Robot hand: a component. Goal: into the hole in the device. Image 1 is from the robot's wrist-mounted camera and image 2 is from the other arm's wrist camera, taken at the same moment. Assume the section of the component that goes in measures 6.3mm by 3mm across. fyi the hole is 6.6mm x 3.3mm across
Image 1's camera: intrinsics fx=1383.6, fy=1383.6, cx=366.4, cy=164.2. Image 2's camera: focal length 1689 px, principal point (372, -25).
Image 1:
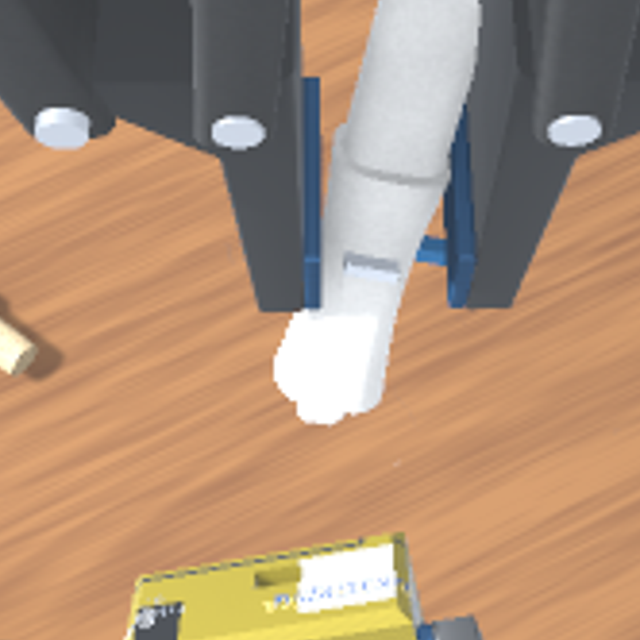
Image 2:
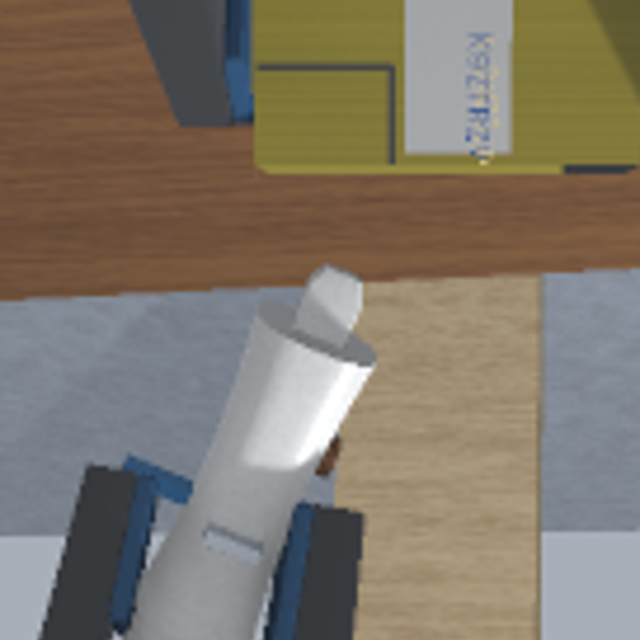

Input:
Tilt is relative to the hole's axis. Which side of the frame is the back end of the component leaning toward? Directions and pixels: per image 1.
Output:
Right

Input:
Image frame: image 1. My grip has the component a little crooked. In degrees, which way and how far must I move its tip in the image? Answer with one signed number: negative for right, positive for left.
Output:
-21.7°

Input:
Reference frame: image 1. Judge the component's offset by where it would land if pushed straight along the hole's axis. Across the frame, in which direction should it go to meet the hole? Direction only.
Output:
left

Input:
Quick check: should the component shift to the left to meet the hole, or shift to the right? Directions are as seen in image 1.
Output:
It should shift to the left.

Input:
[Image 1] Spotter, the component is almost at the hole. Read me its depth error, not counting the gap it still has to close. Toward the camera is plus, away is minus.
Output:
-7 mm

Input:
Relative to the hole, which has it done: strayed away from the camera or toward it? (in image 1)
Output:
away

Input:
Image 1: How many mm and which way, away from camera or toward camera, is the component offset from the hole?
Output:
7 mm away from the camera.

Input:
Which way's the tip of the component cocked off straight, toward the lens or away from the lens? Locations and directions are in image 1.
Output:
Away

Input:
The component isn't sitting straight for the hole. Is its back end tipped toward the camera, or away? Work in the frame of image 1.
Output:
Toward

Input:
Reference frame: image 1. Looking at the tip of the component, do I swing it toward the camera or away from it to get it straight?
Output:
Toward
